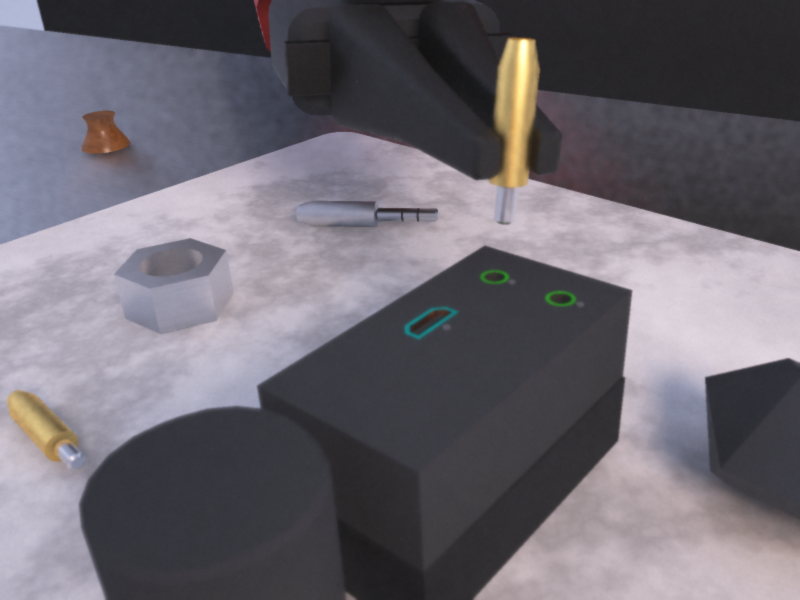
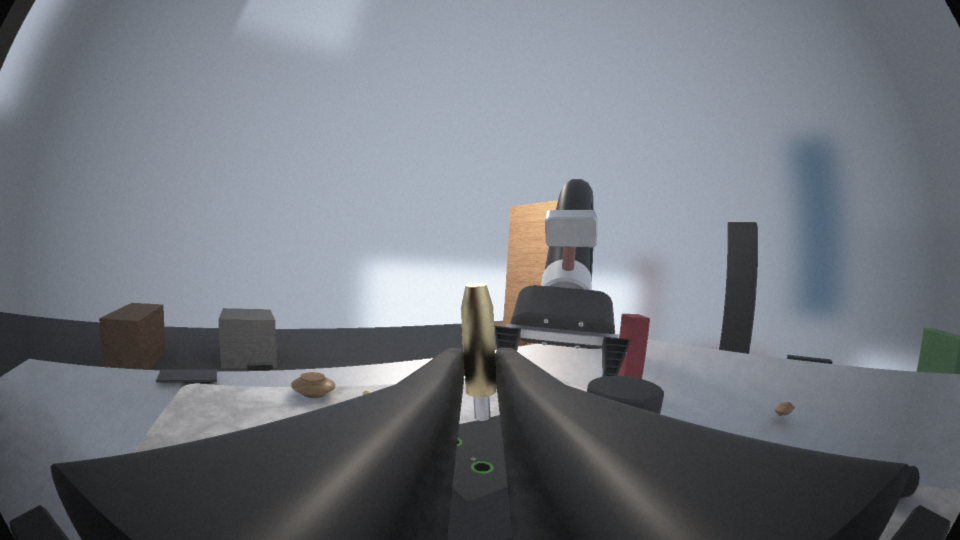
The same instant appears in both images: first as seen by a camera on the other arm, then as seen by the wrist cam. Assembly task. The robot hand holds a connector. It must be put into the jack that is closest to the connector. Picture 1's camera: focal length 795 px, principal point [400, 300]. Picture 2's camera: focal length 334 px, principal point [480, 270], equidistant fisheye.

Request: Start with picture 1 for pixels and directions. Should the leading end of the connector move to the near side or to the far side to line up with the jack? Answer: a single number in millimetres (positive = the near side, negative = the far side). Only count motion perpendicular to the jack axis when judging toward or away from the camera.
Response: -3.0
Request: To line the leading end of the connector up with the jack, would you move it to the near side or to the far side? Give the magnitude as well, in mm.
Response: Far side, 3.0 mm
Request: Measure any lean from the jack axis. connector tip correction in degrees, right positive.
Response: 4
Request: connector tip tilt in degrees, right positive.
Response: -4
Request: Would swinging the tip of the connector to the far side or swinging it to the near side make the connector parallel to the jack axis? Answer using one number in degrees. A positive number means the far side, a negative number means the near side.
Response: 6
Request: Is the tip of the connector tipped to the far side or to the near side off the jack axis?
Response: Near side
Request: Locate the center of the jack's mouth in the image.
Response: [494, 277]
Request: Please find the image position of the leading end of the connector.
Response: [504, 222]
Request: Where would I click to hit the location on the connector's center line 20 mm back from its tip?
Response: [511, 147]
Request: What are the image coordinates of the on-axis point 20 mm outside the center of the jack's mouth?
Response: [495, 211]
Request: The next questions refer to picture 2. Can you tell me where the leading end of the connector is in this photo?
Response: [482, 418]
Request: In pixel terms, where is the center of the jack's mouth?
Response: [482, 467]
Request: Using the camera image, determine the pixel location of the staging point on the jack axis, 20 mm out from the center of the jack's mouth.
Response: [486, 418]
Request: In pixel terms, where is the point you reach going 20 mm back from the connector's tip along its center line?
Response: [479, 366]
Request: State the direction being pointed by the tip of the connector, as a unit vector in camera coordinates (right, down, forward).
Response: [0.05, 1.00, 0.08]
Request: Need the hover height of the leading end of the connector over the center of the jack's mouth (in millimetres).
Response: 18.1 mm
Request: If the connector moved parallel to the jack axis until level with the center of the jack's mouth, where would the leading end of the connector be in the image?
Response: [479, 461]
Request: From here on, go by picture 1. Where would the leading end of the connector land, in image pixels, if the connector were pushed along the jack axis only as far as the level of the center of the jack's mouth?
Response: [503, 282]
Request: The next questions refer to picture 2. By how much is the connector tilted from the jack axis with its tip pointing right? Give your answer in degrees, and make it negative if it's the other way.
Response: 6
